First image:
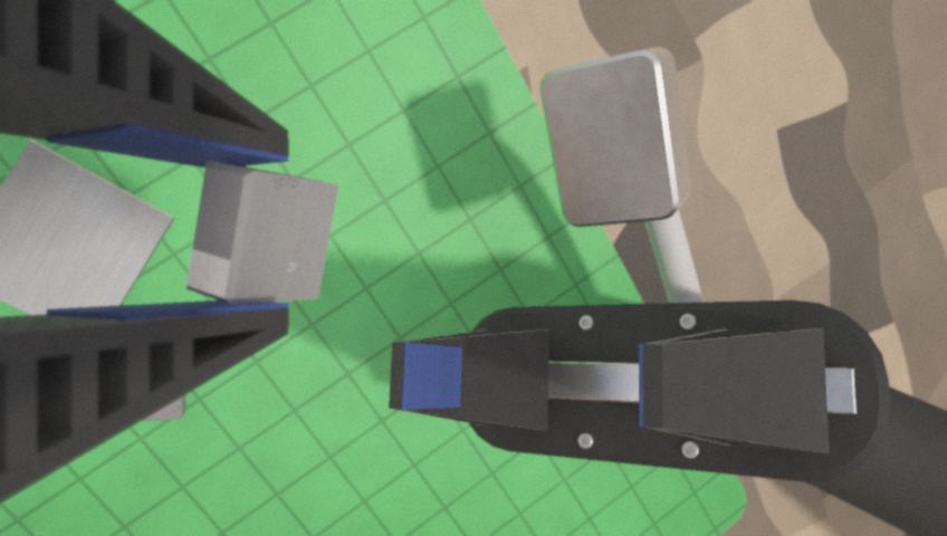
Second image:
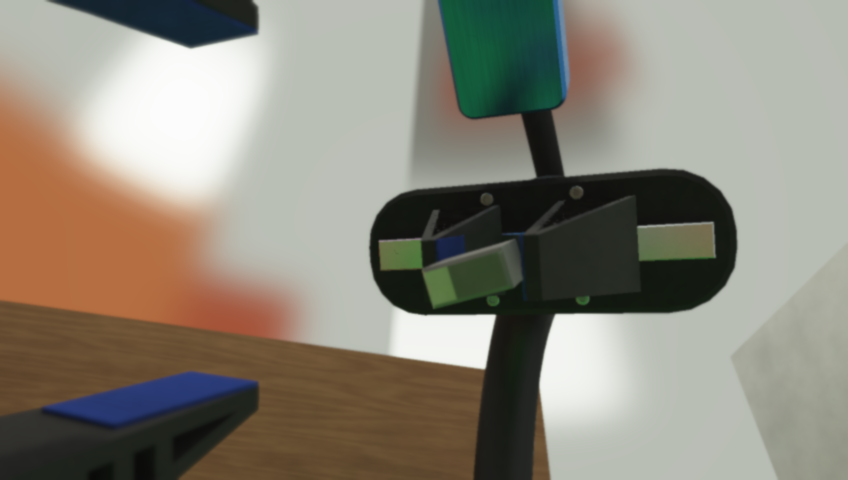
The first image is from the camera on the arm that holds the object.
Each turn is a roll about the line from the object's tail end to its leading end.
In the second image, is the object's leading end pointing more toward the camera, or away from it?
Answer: Toward

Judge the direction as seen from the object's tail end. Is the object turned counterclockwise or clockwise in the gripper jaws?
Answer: Clockwise

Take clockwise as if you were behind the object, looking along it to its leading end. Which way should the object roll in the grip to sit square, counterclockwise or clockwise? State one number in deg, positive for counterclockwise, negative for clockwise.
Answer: +13

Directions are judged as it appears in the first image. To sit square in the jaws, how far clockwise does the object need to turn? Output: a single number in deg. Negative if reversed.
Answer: -13
